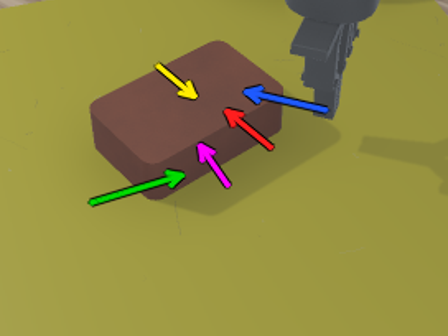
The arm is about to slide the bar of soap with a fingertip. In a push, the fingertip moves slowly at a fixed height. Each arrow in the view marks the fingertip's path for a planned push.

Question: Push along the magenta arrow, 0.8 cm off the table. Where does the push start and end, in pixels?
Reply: From [227, 185] to [200, 145]

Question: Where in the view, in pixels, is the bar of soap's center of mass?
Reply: [187, 116]

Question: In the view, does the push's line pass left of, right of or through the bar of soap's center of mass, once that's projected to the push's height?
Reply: Through it

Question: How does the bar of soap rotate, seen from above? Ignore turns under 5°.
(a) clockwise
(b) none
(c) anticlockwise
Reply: b
